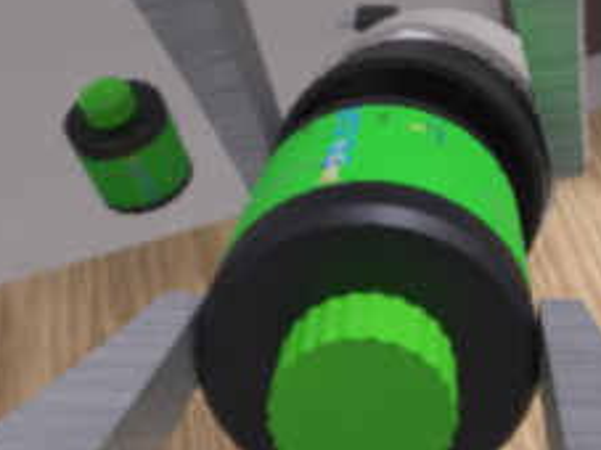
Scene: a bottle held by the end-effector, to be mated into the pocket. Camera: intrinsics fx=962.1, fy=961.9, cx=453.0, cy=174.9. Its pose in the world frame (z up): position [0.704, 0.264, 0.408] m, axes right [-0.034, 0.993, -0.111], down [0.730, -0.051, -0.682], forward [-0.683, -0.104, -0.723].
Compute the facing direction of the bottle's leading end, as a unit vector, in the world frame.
[-0.91, -0.09, -0.41]

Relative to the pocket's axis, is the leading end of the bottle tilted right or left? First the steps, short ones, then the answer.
Leading end at (385,216)
50 mm back along its center line: (370,346)
If it were straight, that would be at (301,344)
The difference has a component of 66.9 px right
At about 5.99 px/mm, that's 66.9 / 5.99 = 11.2 mm
Its rear end leans asin(11.2 / 50) = 13° that way, so its leading end points left
Answer: Left

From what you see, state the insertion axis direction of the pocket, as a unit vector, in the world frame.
[-0.90, 0.13, -0.42]

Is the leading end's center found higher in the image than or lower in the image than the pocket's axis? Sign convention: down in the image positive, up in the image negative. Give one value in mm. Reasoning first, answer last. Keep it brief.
Leading end at (385,216), pocket at (403,192)
Gap along the axis ≈ 14.2 mm
Pushed straight in, it lands at (403,190)
Its miss has a component of 2.0 px up in the image
Scale that way ≈ 4.14 px/mm
Offset = 2.0 / 4.14 = 0.5 mm
Answer: -0.5

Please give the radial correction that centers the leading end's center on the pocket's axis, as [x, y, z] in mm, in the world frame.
[0.2, 0.0, -0.4]
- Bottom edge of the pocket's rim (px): (406,305)
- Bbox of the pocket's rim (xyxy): [280, 66, 532, 305]
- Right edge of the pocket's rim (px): (533,203)
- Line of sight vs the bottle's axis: 25°
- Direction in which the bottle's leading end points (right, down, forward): [-0.02, -0.38, 0.93]
